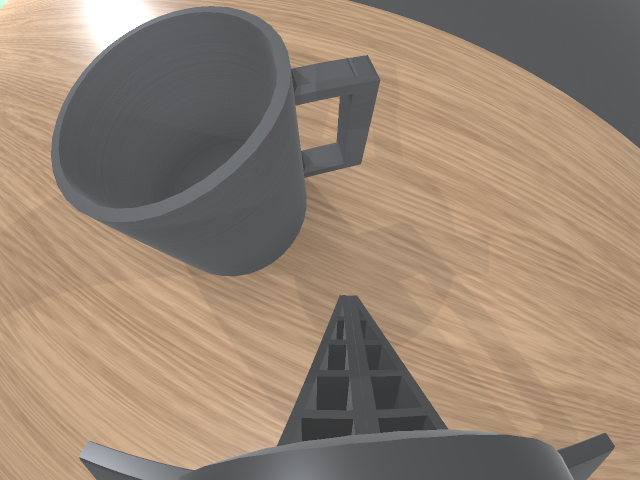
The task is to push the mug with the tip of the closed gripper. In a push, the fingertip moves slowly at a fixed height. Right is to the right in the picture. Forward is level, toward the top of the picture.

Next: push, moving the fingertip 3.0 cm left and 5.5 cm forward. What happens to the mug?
It slides, and turns counterclockwise by about 15° (seen from above).

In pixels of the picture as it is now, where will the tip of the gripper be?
[278, 177]

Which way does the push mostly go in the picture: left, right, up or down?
up

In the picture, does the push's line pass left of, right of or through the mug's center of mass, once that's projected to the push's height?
Right of it
